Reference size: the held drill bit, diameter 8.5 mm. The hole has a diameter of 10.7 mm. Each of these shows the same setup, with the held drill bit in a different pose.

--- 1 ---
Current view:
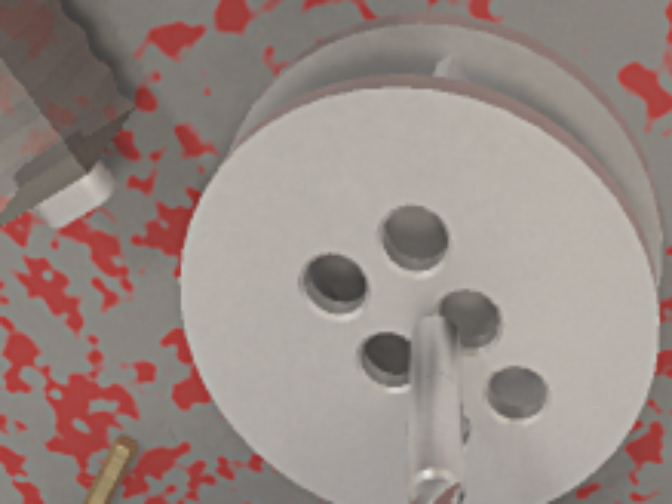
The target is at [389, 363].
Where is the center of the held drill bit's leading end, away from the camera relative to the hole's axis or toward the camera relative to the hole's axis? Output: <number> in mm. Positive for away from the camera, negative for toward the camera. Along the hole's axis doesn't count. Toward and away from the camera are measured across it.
-9.2

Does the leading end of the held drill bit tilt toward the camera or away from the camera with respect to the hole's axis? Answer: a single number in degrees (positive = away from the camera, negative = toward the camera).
3.3

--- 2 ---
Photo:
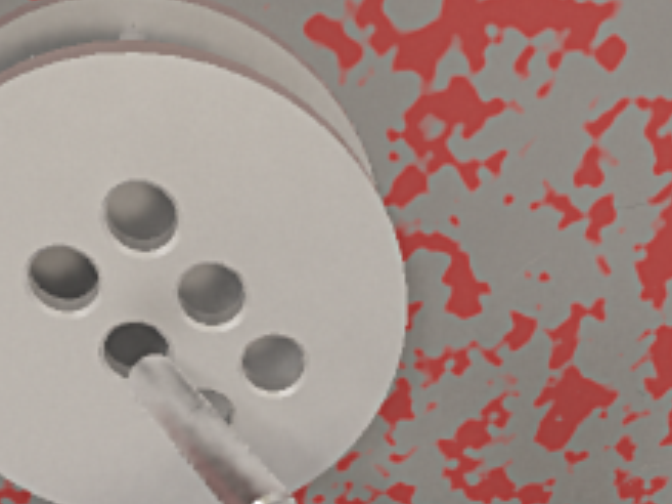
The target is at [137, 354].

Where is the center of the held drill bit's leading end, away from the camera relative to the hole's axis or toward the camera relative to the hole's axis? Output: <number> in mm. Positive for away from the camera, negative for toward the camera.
-1.4

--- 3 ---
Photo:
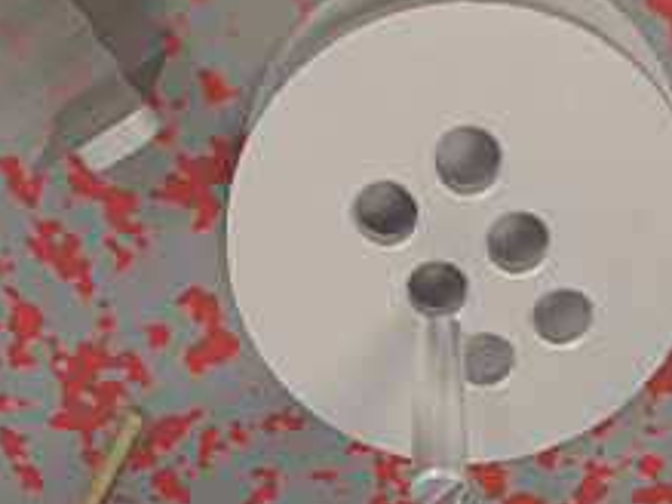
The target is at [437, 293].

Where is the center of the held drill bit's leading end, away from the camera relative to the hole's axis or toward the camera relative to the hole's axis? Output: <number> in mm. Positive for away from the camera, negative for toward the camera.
0.0

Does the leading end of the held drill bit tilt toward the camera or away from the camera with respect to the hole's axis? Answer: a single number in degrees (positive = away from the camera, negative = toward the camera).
0.0

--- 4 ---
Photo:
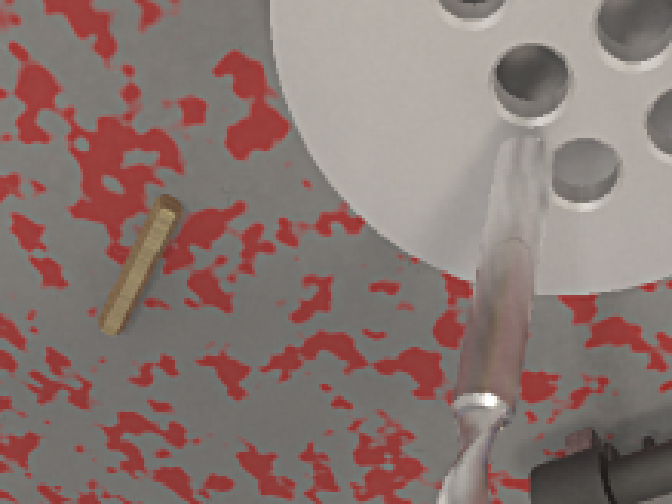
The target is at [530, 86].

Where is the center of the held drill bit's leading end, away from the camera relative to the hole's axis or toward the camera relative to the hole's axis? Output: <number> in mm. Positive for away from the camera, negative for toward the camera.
6.3

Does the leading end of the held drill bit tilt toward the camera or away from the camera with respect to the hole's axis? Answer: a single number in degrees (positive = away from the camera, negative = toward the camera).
-12.6
